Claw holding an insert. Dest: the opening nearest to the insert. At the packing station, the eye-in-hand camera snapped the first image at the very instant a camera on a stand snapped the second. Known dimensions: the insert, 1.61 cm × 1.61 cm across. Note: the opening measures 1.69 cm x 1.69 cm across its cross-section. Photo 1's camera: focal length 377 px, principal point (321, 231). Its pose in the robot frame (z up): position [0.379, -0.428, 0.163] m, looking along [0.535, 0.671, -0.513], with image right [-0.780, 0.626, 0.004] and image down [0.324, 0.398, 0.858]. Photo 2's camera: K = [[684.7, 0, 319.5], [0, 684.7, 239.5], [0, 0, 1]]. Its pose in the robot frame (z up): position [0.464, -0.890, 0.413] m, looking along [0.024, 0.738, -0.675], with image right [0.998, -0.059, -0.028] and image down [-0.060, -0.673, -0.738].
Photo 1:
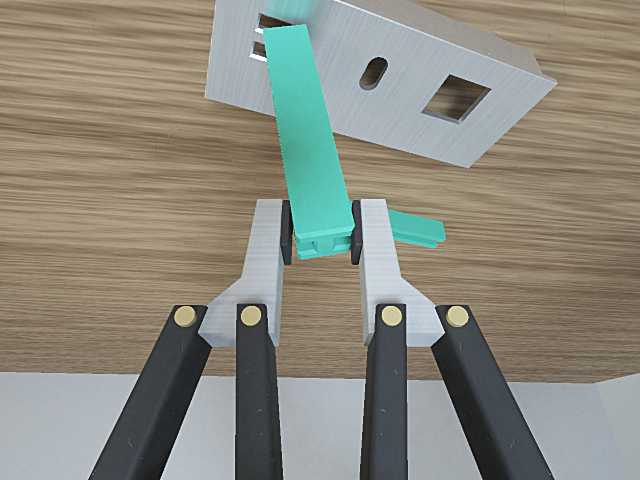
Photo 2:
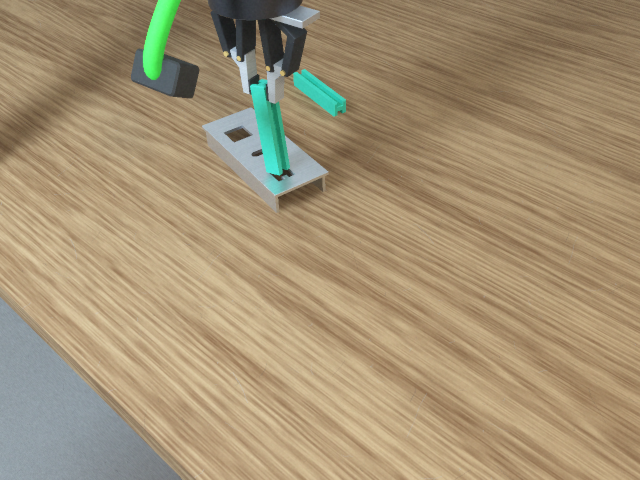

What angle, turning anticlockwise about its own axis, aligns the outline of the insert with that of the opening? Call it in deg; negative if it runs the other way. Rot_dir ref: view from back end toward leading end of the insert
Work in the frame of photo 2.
-20

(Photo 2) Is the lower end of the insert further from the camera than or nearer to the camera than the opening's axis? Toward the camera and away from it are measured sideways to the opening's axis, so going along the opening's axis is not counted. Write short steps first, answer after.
Photo 2: leading end at (278, 170), opening at (281, 173)
Photo 1: leading end at (285, 44), opening at (277, 43)
Let g be the gap along the axis, d the offset away from photo 2's camera, and s the offset to the right in photo 2
s ≈ -2.9 mm
In photo 2 it looks 2.4 mm out along the axis: 0.8 g + 0.6 d = 2.4
In photo 1 it looks 3.1 mm across the axis (right is positive): 0.78 d - 0.63 s = 3.1
Solving: g = 1.8 mm, d = 1.6 mm
=> further

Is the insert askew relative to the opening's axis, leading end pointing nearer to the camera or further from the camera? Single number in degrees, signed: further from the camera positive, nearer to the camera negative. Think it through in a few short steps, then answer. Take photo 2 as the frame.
Leading end at (278, 170)
50 mm back along its center line: (269, 121)
If it were straight, that would be at (274, 125)
The difference has a component of 4.9 px further from the camera
At about 0.61 px/mm, that's 4.9 / 0.61 = 8.0 mm
Its back end leans asin(8.0 / 50) = 9° that way, so its leading end points nearer to the camera
=> -9
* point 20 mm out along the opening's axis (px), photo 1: (274, 76)
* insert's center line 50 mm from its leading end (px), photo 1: (305, 144)
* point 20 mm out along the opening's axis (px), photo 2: (280, 155)
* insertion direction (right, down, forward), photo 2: [0.03, 0.74, 0.67]
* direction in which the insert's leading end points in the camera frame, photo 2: [0.12, 0.83, 0.55]
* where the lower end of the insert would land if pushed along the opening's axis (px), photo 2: (278, 172)
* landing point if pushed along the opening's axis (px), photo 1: (285, 41)
